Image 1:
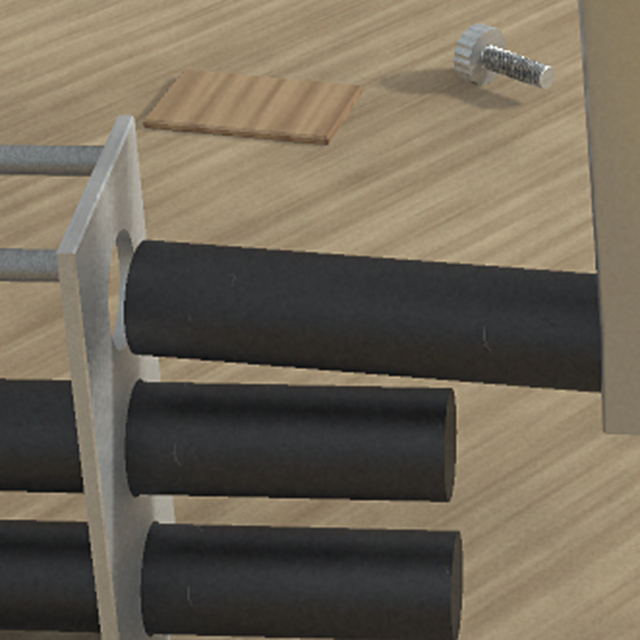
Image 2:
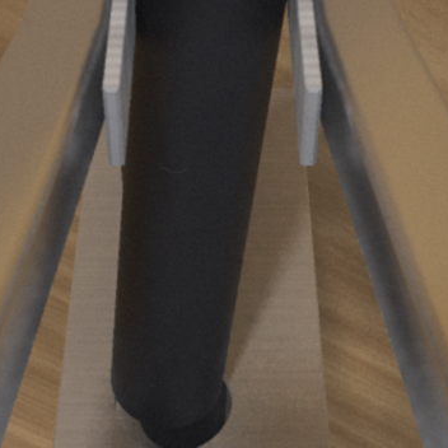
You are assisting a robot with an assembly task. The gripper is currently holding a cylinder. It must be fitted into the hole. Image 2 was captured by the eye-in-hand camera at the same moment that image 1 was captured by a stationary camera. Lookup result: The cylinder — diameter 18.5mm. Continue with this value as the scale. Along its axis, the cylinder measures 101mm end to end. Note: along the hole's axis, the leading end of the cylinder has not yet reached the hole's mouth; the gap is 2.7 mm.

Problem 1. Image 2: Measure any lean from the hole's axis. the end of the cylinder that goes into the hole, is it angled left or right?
left
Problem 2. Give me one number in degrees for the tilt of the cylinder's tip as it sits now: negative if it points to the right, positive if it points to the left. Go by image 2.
+5°
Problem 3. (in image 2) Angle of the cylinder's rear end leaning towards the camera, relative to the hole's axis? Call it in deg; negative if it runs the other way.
0
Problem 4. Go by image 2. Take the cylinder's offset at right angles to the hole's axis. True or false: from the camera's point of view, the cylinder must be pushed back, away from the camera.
False
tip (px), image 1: [141, 297]
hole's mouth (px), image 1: [122, 289]
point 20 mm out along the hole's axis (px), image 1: [245, 291]
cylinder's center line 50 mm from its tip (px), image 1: [446, 321]
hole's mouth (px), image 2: [173, 397]
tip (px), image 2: [166, 377]
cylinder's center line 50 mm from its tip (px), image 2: [191, 165]
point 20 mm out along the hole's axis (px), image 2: [170, 324]
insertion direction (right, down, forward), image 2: [0.00, 0.78, 0.62]
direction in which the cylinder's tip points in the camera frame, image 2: [-0.09, 0.79, 0.61]
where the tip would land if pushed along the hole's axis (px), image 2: [167, 386]
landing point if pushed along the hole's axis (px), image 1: [125, 296]
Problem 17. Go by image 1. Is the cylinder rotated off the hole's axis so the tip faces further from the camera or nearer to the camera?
further
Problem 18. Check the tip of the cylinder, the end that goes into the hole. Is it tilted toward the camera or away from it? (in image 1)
Away from it
